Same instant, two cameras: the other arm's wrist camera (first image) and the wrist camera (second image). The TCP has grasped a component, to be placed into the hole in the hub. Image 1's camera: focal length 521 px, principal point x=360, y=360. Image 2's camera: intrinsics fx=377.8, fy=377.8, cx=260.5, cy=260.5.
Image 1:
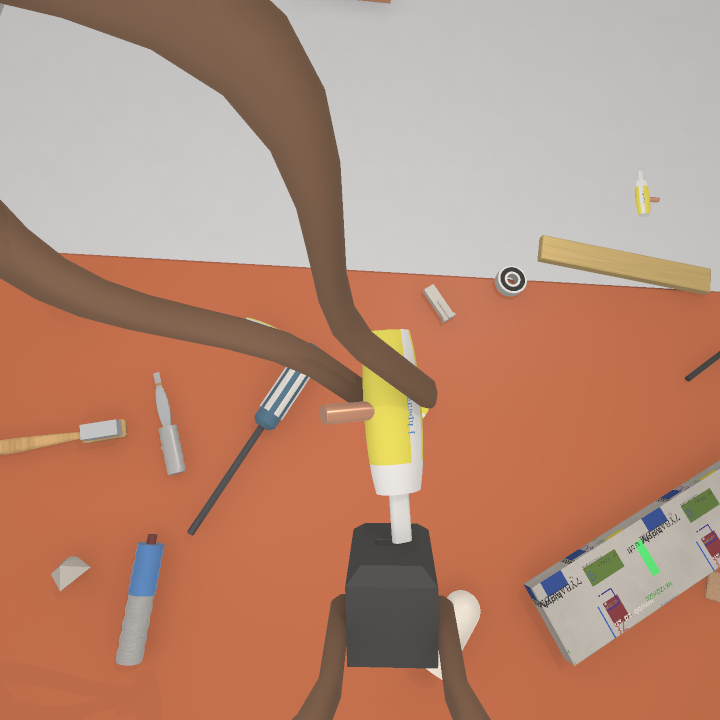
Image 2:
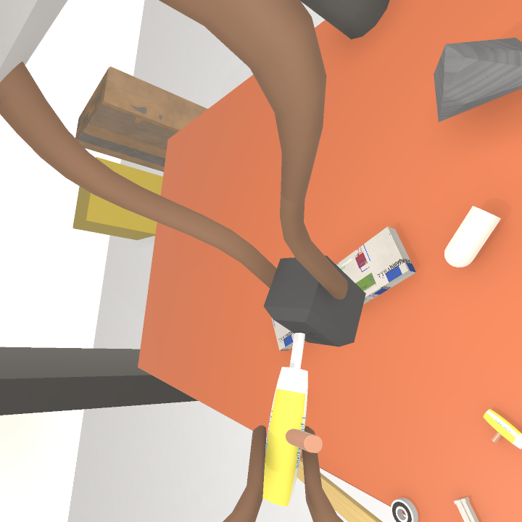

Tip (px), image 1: x=402, y=541
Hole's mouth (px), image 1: x=385, y=542
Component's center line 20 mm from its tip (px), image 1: x=394, y=425
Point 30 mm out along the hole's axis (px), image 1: x=383, y=372
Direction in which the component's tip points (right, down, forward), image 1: [0.07, 1.00, -0.03]
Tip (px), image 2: x=299, y=333
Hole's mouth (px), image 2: x=309, y=333
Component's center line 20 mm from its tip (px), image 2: x=287, y=418
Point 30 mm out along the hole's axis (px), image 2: x=271, y=464
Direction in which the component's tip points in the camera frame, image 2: [0.18, -0.93, 0.32]
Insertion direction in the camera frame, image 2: [0.32, -0.87, 0.38]
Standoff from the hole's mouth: 0.03 cm
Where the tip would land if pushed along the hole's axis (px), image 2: x=300, y=332
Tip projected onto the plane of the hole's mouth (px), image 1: x=402, y=542
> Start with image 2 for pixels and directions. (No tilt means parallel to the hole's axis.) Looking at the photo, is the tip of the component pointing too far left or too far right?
It's pointing too far left.
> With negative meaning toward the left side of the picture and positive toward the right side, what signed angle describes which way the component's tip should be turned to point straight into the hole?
+8°
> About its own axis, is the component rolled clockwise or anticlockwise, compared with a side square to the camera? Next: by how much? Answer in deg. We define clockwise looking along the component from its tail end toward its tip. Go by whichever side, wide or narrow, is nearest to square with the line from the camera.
Can't tell exactly from this view: somewhere between 36° clockwise and 4° clockwise. I'd look again from closer, or from another side.
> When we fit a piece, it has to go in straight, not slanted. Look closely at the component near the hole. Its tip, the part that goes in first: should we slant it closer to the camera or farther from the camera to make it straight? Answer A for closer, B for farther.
B
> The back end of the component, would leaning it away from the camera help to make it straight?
No
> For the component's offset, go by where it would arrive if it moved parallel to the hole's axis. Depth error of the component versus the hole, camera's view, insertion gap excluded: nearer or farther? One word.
farther
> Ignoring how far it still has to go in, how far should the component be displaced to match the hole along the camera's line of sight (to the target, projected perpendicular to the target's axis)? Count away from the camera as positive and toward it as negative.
-1.7 mm
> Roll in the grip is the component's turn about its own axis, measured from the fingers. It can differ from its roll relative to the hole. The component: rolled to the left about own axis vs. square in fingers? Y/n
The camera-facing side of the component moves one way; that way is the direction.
No
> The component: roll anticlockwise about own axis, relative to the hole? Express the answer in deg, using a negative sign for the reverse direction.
24
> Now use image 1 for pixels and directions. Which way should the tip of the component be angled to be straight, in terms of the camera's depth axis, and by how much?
Away from the camera, 9°
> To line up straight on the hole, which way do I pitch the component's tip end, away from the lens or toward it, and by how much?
Away from the lens, 9°
